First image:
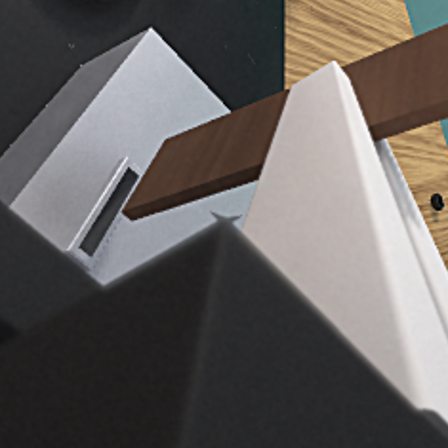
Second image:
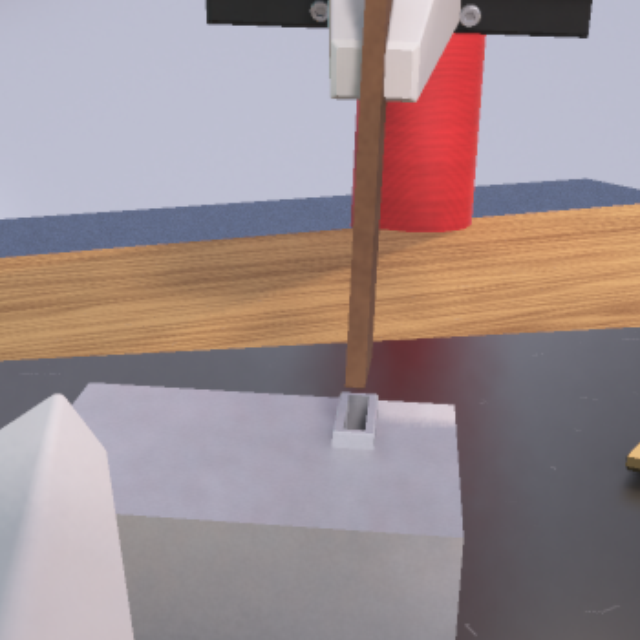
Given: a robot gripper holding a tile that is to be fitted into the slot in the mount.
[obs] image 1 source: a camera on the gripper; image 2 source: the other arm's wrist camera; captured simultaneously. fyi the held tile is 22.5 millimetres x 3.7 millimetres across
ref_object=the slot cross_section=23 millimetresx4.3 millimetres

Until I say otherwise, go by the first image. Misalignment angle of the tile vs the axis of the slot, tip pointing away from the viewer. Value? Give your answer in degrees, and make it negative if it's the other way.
0.0
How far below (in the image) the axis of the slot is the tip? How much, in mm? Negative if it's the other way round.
-4.0
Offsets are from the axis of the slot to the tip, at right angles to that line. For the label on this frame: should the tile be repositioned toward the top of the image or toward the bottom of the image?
Bottom
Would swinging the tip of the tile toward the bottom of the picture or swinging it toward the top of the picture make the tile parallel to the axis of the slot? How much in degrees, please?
0.0°
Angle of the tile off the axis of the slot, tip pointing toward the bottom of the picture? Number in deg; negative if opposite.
0.0
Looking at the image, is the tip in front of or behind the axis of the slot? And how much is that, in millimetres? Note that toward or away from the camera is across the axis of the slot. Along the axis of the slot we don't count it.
4.8 mm behind
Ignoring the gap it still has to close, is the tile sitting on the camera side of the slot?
No
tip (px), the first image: [149, 177]
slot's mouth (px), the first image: [111, 209]
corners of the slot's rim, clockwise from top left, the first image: [128, 166], [139, 176], [91, 257], [78, 247]
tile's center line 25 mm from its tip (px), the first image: [219, 151]
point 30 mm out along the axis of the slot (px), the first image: [194, 179]
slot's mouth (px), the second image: [356, 411]
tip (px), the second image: [358, 372]
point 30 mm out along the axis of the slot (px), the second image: [364, 264]
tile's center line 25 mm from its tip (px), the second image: [365, 244]
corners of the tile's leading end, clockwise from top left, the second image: [353, 356], [372, 357], [364, 389], [344, 387]
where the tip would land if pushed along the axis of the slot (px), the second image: [356, 421]
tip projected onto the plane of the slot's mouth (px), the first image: [123, 187]
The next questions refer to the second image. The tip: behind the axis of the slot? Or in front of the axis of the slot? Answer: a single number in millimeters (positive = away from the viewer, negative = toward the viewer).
-6.3
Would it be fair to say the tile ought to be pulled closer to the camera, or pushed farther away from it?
pushed
